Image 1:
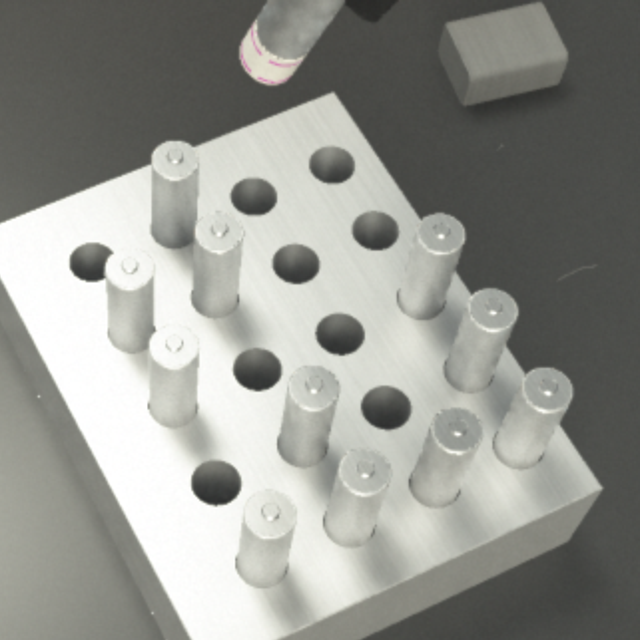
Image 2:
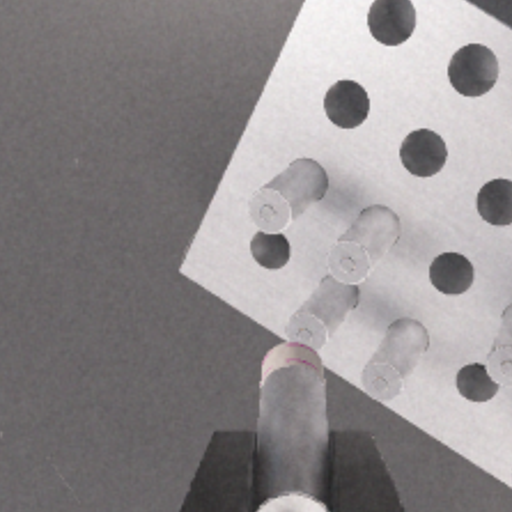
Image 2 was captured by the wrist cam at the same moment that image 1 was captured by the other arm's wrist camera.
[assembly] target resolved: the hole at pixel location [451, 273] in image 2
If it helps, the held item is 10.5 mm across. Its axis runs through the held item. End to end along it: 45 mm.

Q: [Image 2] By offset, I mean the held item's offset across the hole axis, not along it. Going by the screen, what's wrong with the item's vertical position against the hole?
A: It's high
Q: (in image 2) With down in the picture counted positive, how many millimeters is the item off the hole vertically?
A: -11.2 mm
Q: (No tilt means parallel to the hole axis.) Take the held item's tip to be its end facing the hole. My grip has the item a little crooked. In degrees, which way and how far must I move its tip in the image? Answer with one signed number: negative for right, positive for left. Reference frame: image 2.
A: -20°
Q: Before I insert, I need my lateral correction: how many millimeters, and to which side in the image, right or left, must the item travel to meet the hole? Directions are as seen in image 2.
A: 12.2 mm, right
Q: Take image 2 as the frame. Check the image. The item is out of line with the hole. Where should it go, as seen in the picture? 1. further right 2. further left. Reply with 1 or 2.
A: 1
